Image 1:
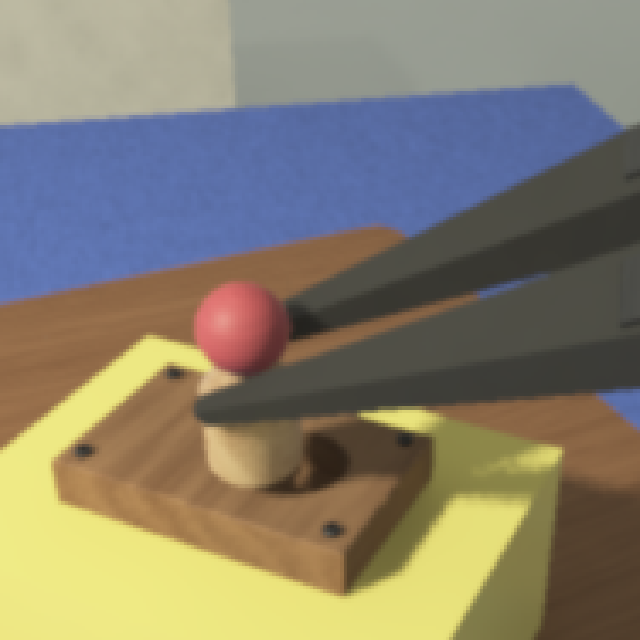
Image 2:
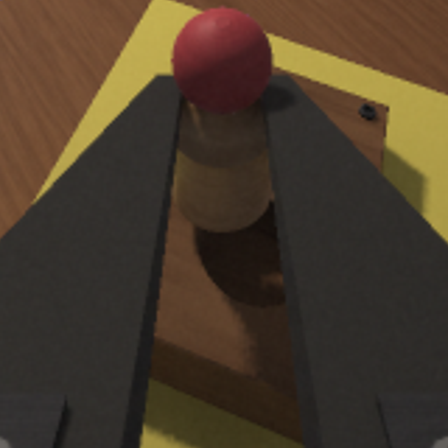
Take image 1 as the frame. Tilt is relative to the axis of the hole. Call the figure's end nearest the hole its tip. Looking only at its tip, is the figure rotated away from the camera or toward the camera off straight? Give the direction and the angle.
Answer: Away from the camera, 10°
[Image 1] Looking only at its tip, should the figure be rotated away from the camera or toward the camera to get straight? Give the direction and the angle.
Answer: Toward the camera, 10°
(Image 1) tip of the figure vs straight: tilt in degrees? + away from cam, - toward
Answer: +10°
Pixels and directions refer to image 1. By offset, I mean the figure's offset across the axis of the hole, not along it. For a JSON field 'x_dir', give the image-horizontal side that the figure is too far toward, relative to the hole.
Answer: left
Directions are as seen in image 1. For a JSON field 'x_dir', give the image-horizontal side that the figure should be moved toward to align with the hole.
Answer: right
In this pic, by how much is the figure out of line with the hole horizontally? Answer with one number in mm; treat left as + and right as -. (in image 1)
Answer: +9.4 mm
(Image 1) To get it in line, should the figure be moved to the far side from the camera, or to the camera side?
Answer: To the far side from the camera, 6.3 mm.
